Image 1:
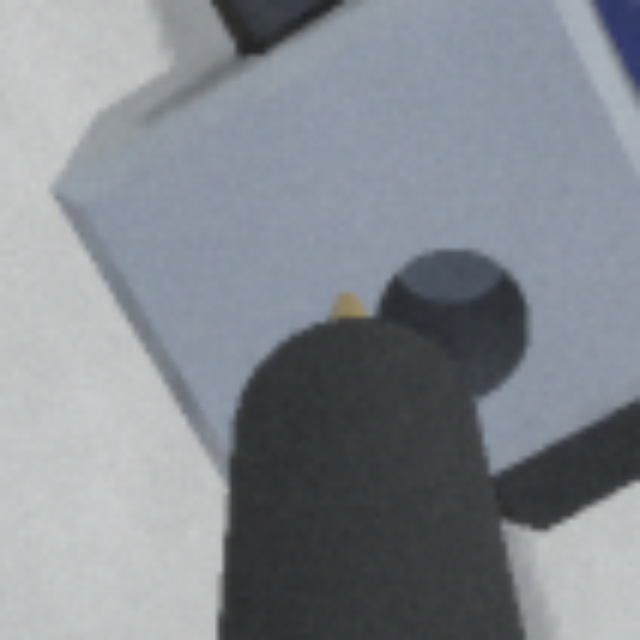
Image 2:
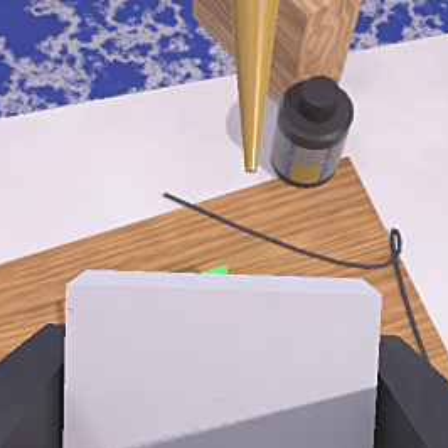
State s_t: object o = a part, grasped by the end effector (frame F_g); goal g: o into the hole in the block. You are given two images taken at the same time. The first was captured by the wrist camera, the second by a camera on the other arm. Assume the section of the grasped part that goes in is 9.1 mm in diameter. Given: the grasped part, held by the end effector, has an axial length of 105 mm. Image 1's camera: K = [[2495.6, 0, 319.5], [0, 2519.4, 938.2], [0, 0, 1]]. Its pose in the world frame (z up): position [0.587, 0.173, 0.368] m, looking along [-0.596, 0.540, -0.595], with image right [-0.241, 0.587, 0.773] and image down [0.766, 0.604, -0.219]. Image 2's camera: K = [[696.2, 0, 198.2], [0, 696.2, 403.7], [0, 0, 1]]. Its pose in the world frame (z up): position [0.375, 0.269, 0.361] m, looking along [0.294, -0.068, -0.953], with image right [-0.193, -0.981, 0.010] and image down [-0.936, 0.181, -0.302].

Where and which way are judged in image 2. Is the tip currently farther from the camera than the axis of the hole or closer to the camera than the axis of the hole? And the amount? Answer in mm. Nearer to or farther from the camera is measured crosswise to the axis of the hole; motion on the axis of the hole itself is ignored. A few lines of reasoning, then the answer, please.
Image 2: tip at (250, 171), hole at (183, 285)
Image 1: tip at (347, 304), hole at (451, 327)
Let g be the gap along the axis, d the offset away from image 2's camera, and s the offset to the right in image 2
s ≈ 9.7 mm
In image 2 it looks 17.7 mm out along the axis: 1.0 g - 0.08 d = 17.7
In image 1 it looks -7.8 mm across the axis (right is positive): -0.88 d - 0.47 s = -7.8
Solving: g = 18.0 mm, d = 3.7 mm
So: farther, 3.7 mm
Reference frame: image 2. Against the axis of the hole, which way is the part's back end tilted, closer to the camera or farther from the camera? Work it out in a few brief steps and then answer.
Tip at (250, 171)
20 mm back along its center line: (253, 34)
If it were straight, that would be at (256, 37)
The difference has a component of 2.6 px closer to the camera
At about 2.92 px/mm, that's 2.6 / 2.92 = 0.9 mm
Its back end leans asin(0.9 / 20) = 3° that way, so its tip points farther from the camera
So: closer
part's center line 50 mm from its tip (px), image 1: (362, 528)
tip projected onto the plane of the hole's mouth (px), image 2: (246, 289)
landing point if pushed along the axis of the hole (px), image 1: (354, 246)
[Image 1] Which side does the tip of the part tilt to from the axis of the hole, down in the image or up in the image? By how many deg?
0°
